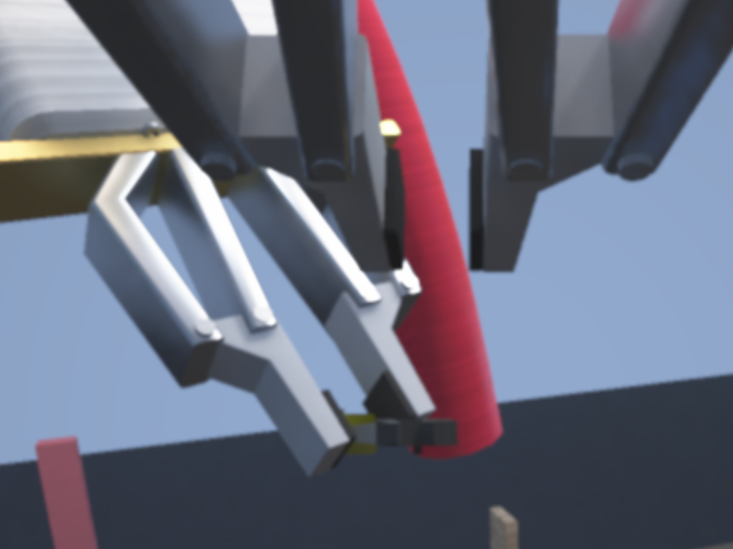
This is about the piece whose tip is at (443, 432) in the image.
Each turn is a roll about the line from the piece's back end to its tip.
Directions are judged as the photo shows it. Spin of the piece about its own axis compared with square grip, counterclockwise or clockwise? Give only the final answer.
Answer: clockwise
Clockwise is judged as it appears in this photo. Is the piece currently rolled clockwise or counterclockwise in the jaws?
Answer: clockwise
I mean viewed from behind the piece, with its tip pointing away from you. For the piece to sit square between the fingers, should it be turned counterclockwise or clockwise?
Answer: clockwise
